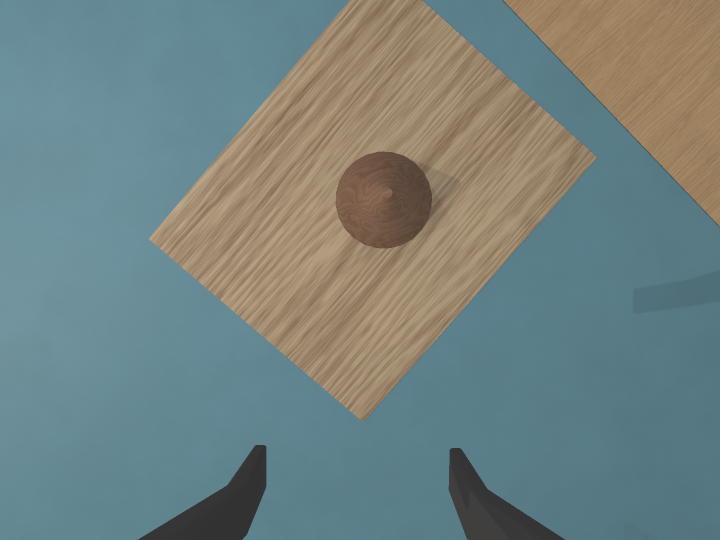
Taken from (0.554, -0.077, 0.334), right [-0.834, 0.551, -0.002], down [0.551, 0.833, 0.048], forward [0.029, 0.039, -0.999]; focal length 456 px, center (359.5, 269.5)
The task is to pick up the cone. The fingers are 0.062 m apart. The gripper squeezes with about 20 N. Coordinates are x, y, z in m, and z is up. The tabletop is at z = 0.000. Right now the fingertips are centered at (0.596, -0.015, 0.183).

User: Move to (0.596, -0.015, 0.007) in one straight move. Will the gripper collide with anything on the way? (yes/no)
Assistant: no

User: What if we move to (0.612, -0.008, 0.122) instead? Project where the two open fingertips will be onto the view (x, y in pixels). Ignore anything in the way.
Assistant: (272, 435) and (402, 437)

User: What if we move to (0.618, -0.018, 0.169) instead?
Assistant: (221, 474) and (388, 476)

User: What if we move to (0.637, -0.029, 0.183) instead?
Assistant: (144, 498) and (326, 501)

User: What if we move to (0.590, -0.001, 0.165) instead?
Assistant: (309, 465) and (473, 468)
